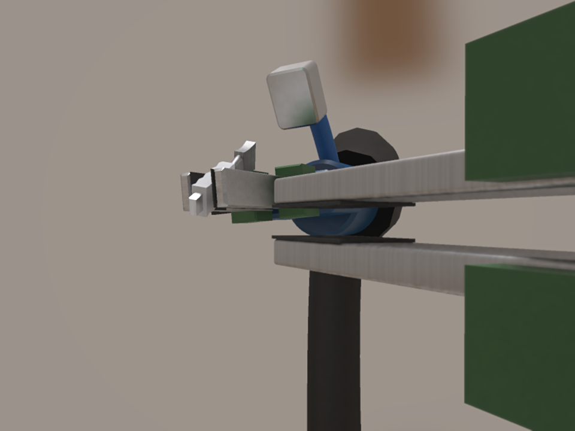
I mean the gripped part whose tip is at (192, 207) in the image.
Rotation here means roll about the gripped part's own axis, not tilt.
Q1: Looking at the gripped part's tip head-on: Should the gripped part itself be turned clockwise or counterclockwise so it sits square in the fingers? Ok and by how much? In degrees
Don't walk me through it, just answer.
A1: counterclockwise, 18°
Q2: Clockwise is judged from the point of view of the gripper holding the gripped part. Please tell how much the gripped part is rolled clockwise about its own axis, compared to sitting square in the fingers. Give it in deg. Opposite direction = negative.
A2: -18
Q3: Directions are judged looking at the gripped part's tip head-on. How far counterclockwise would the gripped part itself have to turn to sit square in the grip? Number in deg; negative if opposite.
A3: +18
